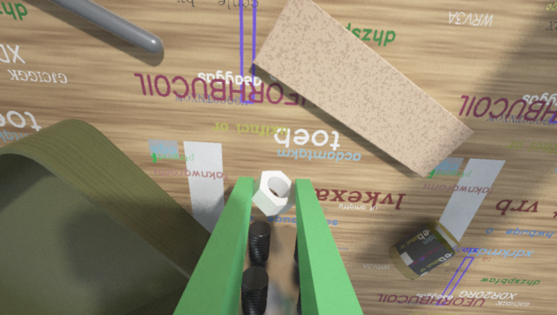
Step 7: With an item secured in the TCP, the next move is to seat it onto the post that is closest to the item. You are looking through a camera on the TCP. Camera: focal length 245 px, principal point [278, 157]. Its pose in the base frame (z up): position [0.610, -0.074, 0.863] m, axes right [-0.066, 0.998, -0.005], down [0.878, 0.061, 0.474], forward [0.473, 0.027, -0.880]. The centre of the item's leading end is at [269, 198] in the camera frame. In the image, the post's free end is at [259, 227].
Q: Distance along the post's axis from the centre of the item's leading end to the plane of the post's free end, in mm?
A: 17 mm
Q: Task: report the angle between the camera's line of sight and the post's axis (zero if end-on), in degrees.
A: 46°
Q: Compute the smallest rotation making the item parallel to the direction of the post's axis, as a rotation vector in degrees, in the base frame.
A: [0, -14, 26]
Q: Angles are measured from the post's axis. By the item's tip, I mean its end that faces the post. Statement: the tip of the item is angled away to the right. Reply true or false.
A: false
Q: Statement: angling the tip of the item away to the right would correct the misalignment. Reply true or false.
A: true
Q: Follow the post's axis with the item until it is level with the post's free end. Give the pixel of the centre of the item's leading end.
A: [267, 223]
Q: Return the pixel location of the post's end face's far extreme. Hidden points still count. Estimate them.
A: [260, 220]
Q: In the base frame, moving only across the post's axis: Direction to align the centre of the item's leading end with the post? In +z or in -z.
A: +z
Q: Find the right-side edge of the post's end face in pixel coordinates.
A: [270, 228]
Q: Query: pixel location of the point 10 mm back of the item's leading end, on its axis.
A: [278, 187]
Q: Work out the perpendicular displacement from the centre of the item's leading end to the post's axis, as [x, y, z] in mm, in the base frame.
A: [0.0, -4.0, 3.7]
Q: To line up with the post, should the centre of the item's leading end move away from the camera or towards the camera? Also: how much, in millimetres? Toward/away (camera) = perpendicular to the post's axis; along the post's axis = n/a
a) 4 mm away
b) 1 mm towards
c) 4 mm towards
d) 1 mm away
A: c
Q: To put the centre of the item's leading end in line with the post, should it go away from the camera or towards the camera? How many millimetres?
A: Towards, 4 mm
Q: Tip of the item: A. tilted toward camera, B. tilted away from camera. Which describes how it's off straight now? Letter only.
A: B
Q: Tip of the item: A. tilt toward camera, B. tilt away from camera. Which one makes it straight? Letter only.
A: A
